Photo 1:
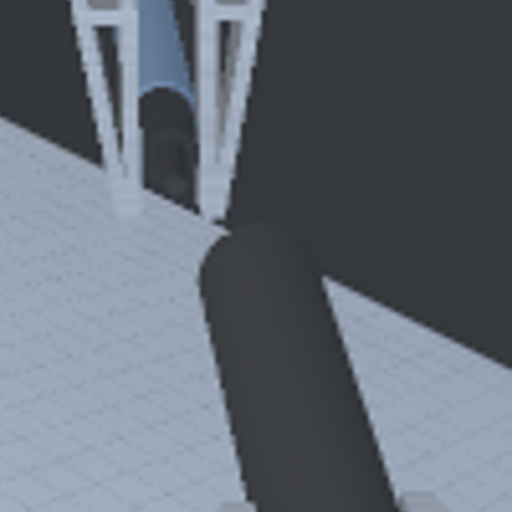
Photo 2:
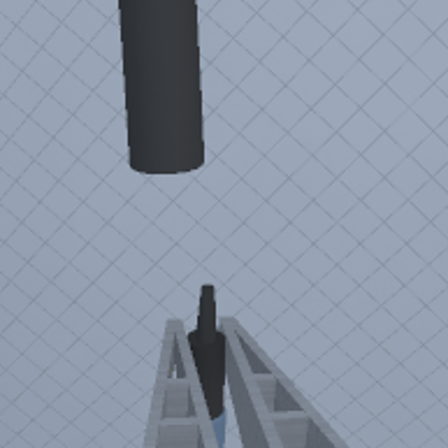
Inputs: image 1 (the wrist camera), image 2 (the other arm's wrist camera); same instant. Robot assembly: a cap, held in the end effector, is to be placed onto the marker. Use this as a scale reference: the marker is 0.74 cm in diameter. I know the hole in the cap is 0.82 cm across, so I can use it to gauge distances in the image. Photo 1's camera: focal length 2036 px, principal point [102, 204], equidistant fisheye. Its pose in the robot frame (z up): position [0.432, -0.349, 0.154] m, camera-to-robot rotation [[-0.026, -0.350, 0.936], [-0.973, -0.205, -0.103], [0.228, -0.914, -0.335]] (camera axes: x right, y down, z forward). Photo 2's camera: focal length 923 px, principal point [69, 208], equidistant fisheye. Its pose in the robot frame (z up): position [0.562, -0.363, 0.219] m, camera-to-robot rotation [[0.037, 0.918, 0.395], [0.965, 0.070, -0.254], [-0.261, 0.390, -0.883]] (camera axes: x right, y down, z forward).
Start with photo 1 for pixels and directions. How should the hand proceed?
Swing the cap's rear end 8.0 degrees toward the camera, pivoting on its leading end. Shift the cap 6 mm left and 4 mm toward the camera. Then push it straight on.
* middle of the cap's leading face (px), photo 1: [257, 275]
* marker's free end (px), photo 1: [175, 185]
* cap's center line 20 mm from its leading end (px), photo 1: [288, 385]
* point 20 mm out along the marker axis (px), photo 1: [188, 253]
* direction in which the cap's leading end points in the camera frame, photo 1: [-0.07, -0.46, 0.89]
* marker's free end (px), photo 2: [207, 287]
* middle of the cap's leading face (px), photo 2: [167, 165]
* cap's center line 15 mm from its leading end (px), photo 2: [161, 70]
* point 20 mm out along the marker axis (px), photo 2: [210, 174]
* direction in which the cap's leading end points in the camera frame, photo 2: [0.08, 0.96, 0.28]
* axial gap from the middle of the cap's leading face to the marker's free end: 21 mm
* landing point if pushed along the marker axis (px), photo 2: [166, 282]
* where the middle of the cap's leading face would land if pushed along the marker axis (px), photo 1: [238, 203]
